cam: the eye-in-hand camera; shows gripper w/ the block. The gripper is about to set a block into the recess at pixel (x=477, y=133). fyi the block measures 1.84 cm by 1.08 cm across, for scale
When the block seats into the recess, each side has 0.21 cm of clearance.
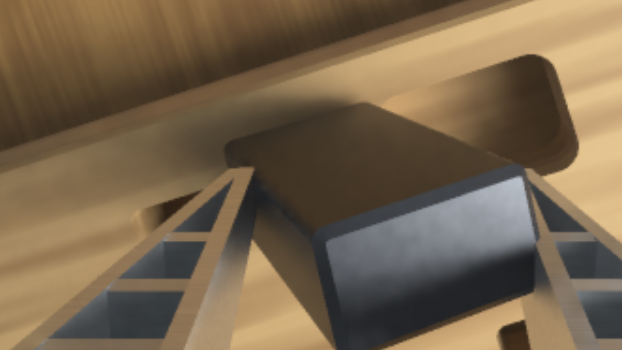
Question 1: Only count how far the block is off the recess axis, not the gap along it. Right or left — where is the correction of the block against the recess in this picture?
Right
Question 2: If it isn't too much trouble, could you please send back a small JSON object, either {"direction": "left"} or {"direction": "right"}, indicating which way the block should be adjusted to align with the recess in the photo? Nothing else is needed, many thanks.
{"direction": "right"}
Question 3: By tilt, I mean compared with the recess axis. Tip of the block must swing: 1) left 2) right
2
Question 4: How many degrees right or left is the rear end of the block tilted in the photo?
20° right.
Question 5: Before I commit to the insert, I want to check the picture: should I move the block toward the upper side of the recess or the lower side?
Move it toward the upper side in the picture.
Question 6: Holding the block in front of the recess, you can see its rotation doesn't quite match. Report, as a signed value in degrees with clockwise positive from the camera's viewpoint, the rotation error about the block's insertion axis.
+6 degrees
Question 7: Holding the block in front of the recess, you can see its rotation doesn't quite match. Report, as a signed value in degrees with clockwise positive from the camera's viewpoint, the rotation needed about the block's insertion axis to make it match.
-6 degrees
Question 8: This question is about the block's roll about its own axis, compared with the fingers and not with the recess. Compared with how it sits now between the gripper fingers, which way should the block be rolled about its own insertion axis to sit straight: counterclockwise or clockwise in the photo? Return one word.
clockwise
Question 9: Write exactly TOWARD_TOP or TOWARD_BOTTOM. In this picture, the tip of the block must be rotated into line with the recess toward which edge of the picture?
TOWARD_TOP
